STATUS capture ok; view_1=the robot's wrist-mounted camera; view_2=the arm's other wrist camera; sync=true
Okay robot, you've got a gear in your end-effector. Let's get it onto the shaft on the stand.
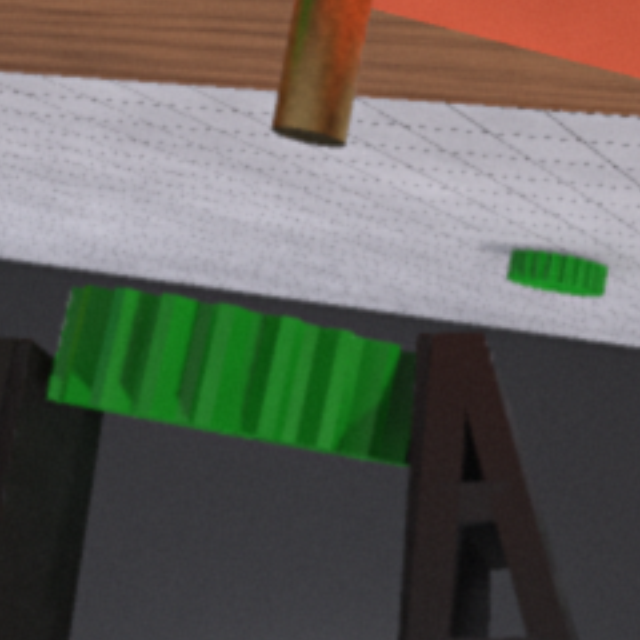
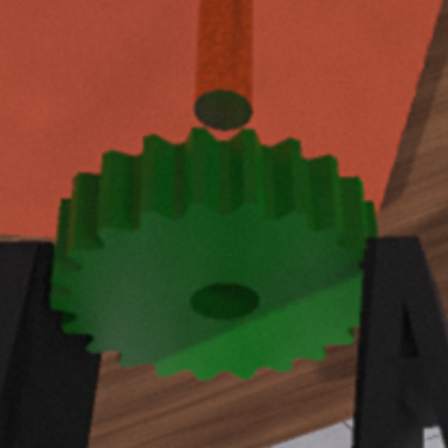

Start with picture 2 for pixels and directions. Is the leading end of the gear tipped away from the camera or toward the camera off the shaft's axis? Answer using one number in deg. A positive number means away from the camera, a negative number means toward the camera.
-3
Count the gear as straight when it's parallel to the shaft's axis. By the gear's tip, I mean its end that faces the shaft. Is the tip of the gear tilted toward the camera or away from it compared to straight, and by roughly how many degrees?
Toward the camera, 3°
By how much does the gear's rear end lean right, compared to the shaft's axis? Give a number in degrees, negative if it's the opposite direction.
2
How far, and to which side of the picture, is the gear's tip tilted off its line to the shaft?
2° to the left
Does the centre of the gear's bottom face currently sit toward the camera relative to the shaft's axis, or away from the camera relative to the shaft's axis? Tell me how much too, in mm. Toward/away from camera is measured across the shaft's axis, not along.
0 mm
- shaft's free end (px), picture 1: (308, 137)
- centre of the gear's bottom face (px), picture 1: (268, 332)
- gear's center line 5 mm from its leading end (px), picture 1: (254, 395)
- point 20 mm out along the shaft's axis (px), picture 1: (262, 387)
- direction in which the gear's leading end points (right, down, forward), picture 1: [0.18, -0.98, 0.12]
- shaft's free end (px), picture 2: (223, 110)
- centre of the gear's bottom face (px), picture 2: (223, 229)
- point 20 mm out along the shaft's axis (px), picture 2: (219, 261)
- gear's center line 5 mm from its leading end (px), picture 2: (224, 272)
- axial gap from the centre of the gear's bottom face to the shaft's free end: 16 mm
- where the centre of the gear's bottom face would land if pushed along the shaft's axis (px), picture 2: (226, 114)
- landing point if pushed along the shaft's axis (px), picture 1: (304, 135)
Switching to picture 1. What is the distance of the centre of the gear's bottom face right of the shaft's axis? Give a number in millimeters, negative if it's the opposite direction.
0
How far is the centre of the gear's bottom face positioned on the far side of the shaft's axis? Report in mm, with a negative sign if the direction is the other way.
0
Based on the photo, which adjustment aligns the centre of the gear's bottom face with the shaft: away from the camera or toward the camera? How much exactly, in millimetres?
0 mm
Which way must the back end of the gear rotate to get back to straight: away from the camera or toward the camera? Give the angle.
Away from the camera, 3°
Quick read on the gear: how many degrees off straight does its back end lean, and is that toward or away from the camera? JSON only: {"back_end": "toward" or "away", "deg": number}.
{"back_end": "toward", "deg": 3}
